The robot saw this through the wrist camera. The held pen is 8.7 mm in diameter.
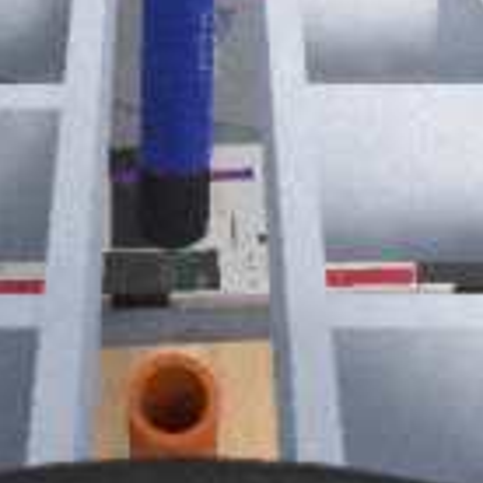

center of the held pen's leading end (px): [172, 235]
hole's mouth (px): [173, 399]
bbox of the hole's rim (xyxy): [138, 364, 207, 434]
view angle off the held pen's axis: 61°
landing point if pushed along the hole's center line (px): [172, 384]
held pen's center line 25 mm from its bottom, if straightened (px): [172, 124]
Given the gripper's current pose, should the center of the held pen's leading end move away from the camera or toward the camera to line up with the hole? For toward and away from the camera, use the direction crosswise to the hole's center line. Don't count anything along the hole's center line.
toward
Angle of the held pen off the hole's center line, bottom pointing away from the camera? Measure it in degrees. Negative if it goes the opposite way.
-33
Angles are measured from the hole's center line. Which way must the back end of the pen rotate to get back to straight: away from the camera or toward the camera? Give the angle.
Toward the camera, 33°
